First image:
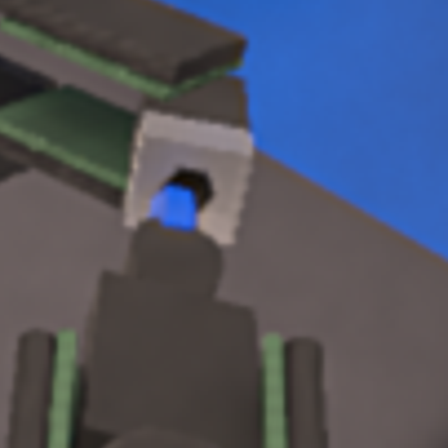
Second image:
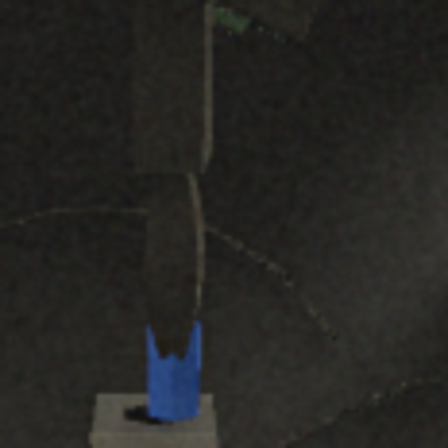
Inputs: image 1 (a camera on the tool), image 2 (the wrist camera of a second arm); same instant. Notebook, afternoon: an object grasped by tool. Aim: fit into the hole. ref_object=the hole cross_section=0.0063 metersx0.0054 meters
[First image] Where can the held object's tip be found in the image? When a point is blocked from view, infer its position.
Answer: [173, 206]
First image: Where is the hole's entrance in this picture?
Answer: [187, 191]
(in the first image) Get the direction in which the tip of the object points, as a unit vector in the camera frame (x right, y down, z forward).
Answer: [0.02, -0.48, 0.88]
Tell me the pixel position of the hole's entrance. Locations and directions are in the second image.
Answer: [154, 413]
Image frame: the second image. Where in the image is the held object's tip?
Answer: [173, 412]
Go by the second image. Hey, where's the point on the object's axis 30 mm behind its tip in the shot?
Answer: [175, 84]
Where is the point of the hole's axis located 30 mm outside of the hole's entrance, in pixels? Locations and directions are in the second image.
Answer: [154, 90]
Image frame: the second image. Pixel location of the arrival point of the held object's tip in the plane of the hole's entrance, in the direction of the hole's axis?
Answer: [173, 417]
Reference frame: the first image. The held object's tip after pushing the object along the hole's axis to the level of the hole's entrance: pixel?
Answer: [173, 203]
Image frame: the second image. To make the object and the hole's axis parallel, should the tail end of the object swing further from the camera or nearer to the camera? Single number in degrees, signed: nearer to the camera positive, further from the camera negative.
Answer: 0
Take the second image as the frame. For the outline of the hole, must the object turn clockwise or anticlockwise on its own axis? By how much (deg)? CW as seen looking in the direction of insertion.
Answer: Anticlockwise, 5°
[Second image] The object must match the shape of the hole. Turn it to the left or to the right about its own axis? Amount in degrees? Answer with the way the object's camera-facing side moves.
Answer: Right, 5°
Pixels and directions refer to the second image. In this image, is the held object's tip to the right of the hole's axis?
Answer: Yes
